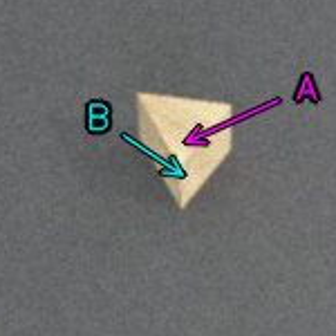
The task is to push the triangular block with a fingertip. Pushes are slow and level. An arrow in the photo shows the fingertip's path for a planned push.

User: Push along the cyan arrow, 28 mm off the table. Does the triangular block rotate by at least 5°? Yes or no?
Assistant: Yes
